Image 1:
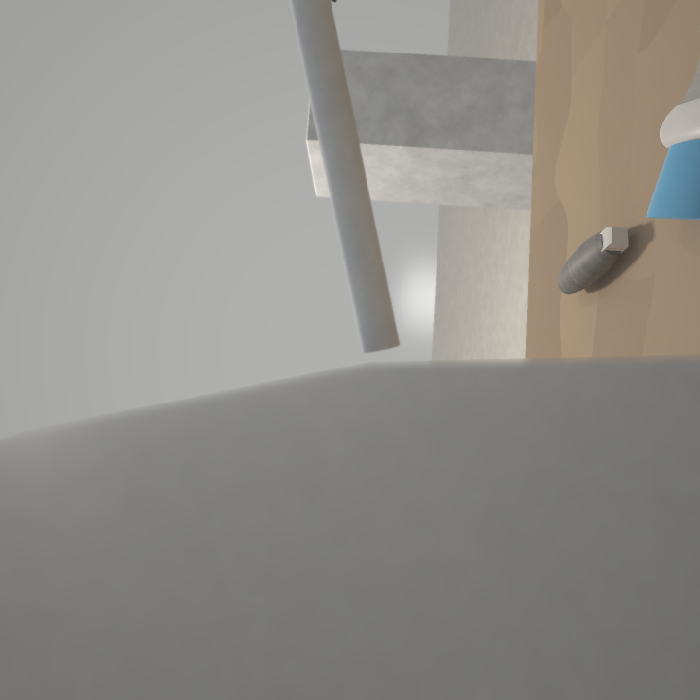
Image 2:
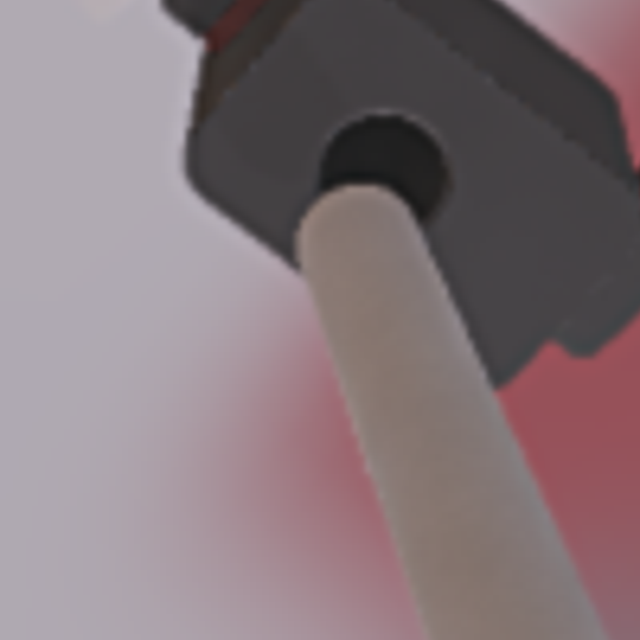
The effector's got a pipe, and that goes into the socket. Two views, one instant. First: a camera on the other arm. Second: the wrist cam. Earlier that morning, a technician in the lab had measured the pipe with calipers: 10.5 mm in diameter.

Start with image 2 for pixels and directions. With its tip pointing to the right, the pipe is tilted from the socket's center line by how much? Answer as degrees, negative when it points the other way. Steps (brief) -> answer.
Tip at (357, 243)
50 mm back along its center line: (467, 519)
If it were straight, that would be at (351, 557)
The difference has a component of 115.8 px to the right
At about 14.73 px/mm, that's 115.8 / 14.73 = 7.9 mm
Its rear end leans asin(7.9 / 50) = 9° that way, so its tip points to the left
=> -9

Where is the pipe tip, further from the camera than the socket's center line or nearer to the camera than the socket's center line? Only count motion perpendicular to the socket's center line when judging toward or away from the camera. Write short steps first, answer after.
Image 2: tip at (357, 243), socket at (383, 176)
Image 1: tip at (380, 348), socket at (383, 391)
Let g be the gap along the axis, d the offset away from image 2's camera, and s the offset to the right in image 2
s ≈ -2.2 mm
In image 2 it looks 5.6 mm out along the axis: 0.4 g + 0.92 d + 0.01 s = 5.6
In image 1 it looks 11.5 mm out along the axis: 1.0 g + 0.02 d - 0.02 s = 11.5
Solving: g = 11.4 mm, d = 1.1 mm
=> further

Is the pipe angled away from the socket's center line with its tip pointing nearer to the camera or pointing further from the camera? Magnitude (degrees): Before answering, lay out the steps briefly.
If it were straight, the pipe would be seen about 25° from end-on
It's seen about 23° from end-on
Its rear end leans 25 - 23 = 2° nearer to the camera, so its tip points further from the camera
=> 2 degrees further
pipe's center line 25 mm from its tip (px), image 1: (362, 258)
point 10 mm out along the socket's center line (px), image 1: (378, 354)
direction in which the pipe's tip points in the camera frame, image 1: [0.20, 0.98, 0.07]
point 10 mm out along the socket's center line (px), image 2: (383, 223)
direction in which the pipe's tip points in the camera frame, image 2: [-0.16, -0.19, 0.97]
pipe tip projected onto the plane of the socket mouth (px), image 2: (358, 188)
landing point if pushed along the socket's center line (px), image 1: (386, 390)

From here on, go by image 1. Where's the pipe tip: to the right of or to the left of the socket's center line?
right

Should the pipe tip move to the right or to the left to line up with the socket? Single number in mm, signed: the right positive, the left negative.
-0.8
